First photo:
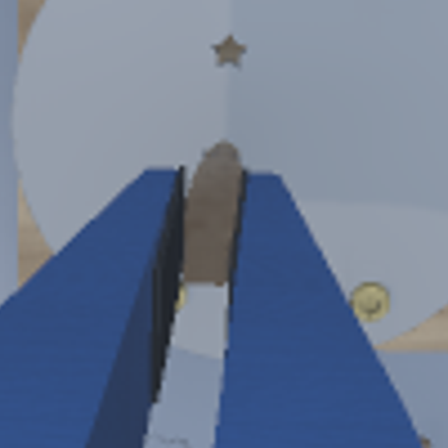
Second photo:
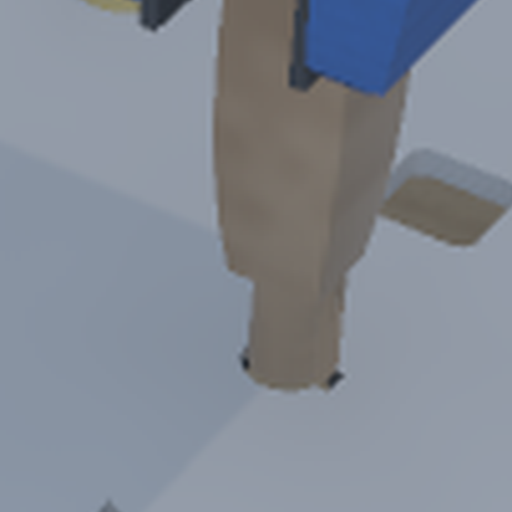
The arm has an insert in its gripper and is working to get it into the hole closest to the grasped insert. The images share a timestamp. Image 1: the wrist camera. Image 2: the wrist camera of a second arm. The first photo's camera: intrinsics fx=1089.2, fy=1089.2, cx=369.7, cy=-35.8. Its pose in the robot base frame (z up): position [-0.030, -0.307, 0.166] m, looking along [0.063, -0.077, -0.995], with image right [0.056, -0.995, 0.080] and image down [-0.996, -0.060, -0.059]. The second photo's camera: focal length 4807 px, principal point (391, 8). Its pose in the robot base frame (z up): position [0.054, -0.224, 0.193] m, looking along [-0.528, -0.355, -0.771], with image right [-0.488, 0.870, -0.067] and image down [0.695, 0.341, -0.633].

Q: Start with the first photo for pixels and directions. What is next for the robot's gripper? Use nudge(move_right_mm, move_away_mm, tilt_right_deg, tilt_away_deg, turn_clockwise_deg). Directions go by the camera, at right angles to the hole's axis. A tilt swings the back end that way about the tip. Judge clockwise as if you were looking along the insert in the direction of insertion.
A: nudge(0.0, 0.0, 0, 0, 0)
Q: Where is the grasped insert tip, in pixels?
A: (224, 156)
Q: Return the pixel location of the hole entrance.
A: (224, 155)
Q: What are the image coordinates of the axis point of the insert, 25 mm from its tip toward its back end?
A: (208, 248)
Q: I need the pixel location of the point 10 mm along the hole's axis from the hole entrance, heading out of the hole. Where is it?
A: (218, 188)
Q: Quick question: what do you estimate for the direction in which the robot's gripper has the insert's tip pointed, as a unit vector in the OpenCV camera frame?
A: [-0.06, -0.25, 0.97]
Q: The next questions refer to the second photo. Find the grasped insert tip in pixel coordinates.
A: (286, 358)
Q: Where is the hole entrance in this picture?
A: (286, 361)
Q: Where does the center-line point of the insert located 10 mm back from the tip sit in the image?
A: (303, 180)
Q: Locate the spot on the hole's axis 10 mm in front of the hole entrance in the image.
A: (303, 183)
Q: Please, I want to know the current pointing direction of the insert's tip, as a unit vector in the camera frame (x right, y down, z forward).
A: [-0.09, 0.82, 0.57]
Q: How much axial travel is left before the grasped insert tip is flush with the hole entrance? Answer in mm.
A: 0.1 mm
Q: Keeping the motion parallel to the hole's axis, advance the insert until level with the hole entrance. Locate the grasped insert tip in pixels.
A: (286, 361)
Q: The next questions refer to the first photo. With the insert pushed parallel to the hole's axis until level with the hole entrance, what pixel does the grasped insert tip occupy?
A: (224, 155)
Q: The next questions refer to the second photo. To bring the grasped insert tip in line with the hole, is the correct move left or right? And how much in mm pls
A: 0.0 mm
